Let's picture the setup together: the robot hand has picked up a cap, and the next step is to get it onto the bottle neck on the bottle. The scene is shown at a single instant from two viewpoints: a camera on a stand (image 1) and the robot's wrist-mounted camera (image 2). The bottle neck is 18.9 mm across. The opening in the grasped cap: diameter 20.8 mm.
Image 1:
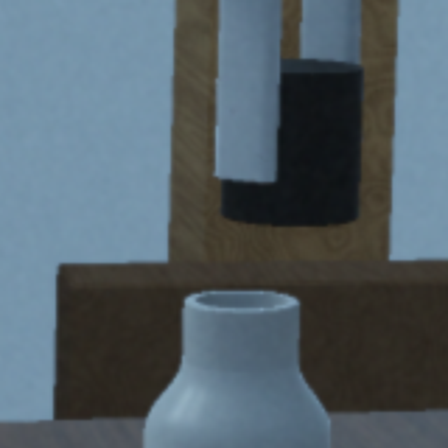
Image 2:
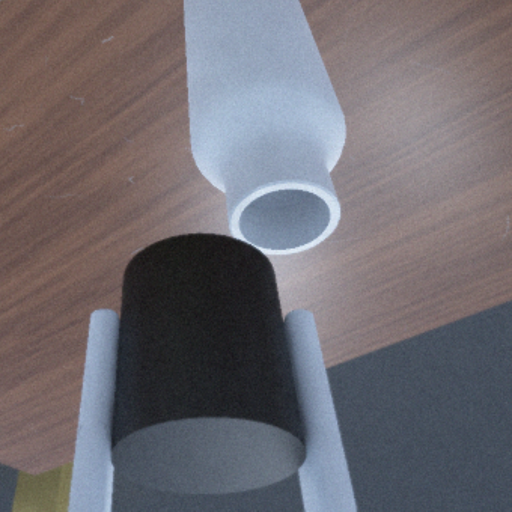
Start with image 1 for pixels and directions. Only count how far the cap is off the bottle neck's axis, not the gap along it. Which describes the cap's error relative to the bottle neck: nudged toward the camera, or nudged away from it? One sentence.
It's nudged away from the camera.
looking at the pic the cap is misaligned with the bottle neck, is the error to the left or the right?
to the right
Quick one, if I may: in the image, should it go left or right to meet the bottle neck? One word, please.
left
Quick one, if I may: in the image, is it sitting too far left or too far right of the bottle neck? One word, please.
right
